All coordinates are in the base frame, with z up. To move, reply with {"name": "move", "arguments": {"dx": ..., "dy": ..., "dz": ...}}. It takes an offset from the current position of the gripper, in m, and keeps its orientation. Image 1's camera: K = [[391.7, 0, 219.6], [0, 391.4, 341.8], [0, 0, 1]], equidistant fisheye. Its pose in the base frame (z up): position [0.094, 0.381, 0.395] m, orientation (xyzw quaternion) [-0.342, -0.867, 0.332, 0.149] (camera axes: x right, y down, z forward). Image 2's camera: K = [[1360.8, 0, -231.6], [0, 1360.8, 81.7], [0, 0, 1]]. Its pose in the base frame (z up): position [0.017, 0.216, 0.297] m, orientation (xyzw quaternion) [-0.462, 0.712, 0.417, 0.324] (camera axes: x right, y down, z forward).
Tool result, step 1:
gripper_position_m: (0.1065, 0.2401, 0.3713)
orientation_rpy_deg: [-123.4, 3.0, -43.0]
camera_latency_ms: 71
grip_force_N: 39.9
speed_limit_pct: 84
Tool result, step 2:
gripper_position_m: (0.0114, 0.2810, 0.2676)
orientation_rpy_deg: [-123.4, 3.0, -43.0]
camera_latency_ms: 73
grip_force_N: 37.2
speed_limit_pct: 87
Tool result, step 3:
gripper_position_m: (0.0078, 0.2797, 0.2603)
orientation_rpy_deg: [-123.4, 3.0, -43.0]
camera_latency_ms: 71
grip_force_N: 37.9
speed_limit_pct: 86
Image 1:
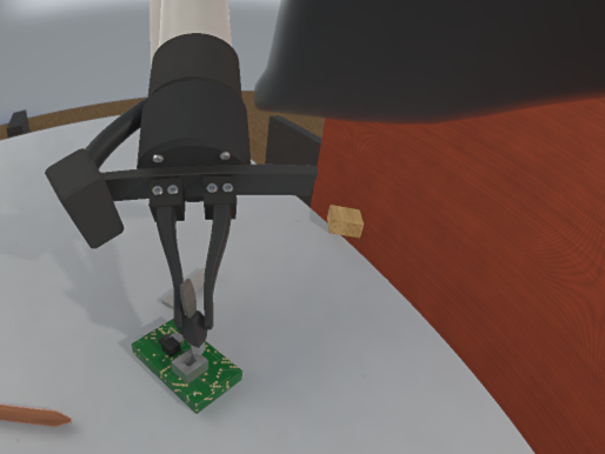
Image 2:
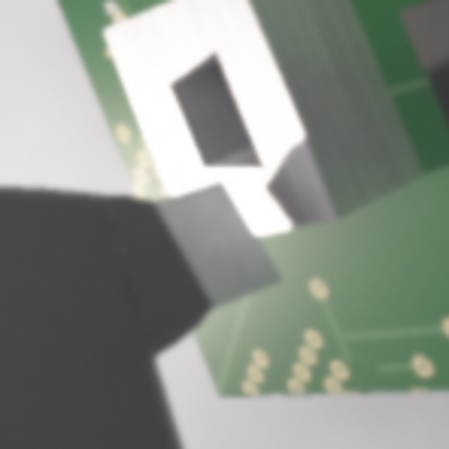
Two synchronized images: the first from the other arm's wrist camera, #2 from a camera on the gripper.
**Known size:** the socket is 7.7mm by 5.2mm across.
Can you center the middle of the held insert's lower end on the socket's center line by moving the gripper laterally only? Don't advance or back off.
{"name": "move", "arguments": {"dx": 0.0071, "dy": 0.0001, "dz": 0.0000}}
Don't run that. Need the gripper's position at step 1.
(0.1065, 0.2401, 0.3713)
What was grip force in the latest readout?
37.9 N
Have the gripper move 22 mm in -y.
{"name": "move", "arguments": {"dx": 0.0000, "dy": -0.0220, "dz": 0.0000}}
